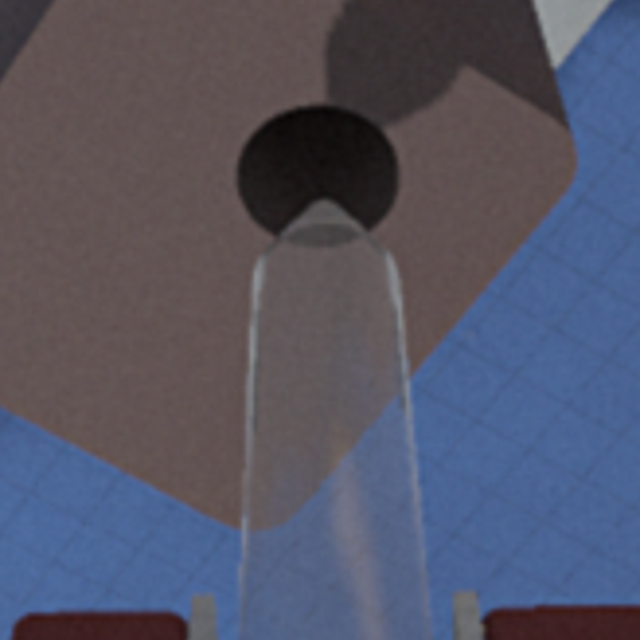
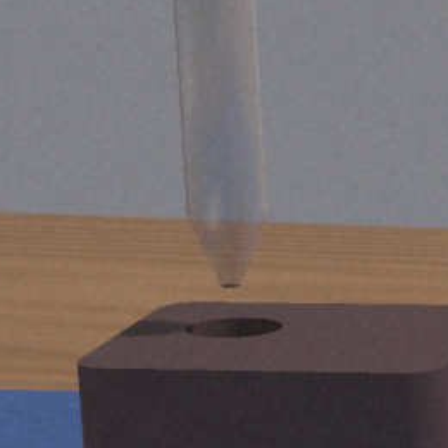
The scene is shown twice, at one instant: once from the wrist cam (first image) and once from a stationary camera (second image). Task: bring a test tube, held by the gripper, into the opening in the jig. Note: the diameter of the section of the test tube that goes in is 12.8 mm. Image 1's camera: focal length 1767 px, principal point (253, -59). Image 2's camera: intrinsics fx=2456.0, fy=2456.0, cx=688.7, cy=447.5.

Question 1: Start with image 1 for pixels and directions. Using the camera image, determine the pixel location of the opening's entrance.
(318, 177)

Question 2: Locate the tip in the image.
(324, 215)

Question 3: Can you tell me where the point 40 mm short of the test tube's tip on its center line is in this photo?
(331, 514)

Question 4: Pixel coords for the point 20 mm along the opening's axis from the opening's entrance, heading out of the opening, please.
(320, 298)

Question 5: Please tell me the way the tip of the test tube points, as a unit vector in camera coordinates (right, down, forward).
[0.02, -0.39, 0.92]

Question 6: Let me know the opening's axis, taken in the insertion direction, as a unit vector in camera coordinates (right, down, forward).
[0.02, -0.39, 0.92]

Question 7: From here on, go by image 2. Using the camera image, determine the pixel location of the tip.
(230, 285)

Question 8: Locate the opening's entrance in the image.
(234, 327)

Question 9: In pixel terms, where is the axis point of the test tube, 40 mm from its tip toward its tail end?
(216, 39)

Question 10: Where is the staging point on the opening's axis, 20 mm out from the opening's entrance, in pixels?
(227, 207)

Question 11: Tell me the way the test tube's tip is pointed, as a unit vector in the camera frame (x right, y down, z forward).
[0.01, 0.97, 0.26]

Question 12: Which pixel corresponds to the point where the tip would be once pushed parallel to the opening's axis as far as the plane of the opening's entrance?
(233, 327)

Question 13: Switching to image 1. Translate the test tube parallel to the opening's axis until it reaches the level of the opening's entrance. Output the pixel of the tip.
(323, 176)

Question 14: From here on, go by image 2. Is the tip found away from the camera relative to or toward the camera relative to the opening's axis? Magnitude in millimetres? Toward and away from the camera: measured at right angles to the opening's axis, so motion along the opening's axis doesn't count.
Away, 0.4 mm
